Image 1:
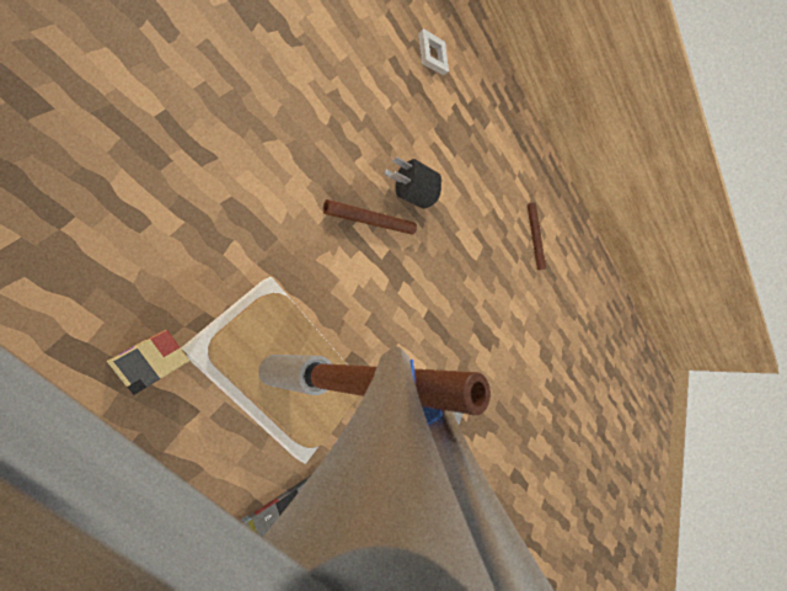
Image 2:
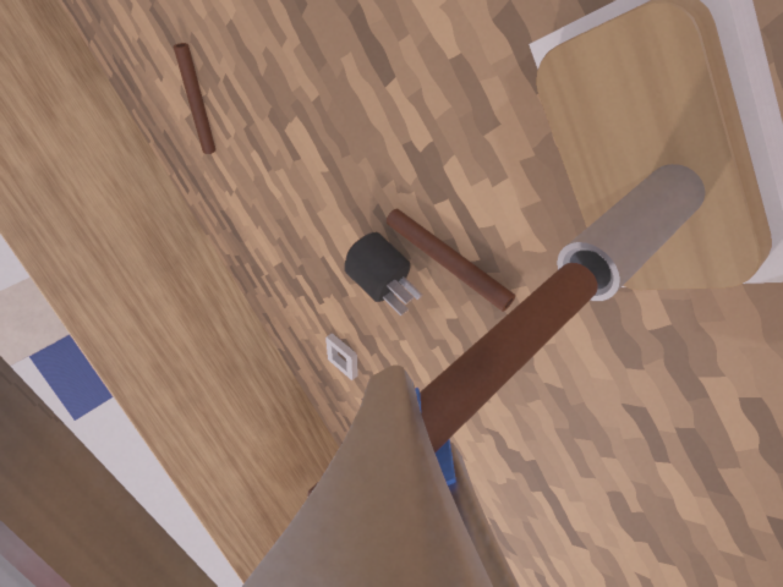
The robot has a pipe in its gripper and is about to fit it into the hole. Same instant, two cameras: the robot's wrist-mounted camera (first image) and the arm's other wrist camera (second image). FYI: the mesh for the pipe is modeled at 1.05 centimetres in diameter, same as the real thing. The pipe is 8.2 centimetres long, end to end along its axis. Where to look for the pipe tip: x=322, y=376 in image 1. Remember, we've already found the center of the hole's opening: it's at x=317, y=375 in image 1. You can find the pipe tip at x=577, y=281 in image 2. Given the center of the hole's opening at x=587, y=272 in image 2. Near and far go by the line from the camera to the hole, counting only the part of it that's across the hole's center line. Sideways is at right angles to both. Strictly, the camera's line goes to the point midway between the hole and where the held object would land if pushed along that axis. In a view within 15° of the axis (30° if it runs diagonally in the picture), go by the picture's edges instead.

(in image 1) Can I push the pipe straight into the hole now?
Yes. It's lined up and straight, so slide it straight in.
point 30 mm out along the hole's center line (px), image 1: x=355, y=379
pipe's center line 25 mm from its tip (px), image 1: x=354, y=379
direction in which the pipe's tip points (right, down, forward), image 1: [-0.64, 0.12, 0.76]
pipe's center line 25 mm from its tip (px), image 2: x=518, y=336
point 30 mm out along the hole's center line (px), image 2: x=517, y=336
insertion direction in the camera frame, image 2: [0.70, -0.50, 0.51]
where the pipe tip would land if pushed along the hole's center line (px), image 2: x=587, y=272
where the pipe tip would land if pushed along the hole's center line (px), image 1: x=317, y=375
